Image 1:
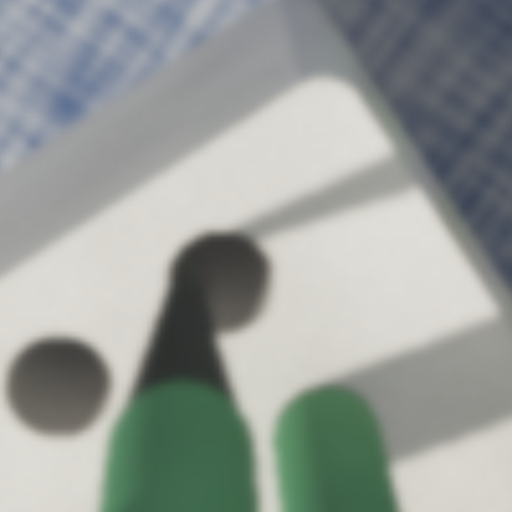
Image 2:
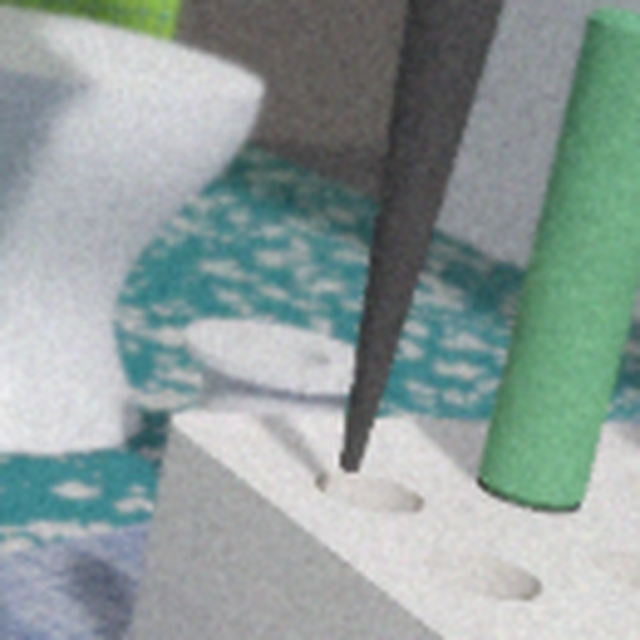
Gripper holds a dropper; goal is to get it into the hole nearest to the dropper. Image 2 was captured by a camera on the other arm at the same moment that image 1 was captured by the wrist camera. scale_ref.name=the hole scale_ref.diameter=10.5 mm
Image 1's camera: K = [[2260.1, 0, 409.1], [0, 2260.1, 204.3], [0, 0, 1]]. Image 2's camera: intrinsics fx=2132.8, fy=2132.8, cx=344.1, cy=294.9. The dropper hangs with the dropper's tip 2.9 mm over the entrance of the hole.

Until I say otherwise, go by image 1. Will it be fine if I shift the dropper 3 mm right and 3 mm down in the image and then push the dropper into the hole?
Yes. It's already straight, so go ahead.
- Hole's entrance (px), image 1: (221, 282)
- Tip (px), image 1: (184, 265)
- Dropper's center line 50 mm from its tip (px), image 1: (181, 433)
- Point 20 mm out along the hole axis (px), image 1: (223, 340)
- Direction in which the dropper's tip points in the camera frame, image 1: [-0.09, -0.22, 0.97]
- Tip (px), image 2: (349, 469)
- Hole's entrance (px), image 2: (370, 492)
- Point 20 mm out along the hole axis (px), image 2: (417, 285)
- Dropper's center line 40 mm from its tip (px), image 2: (447, 34)
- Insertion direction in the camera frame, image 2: [-0.21, 0.95, 0.22]
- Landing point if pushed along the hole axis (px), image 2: (342, 498)
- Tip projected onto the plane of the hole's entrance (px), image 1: (184, 257)
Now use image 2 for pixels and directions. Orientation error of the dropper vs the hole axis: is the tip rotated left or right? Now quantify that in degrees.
0°
